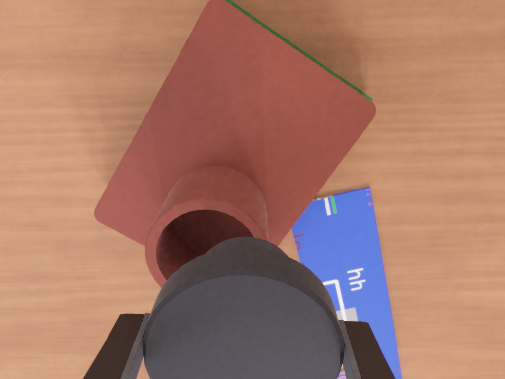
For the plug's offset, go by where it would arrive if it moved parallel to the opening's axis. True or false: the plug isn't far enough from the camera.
True
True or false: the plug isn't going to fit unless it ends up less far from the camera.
False
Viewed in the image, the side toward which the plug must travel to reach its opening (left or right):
Left
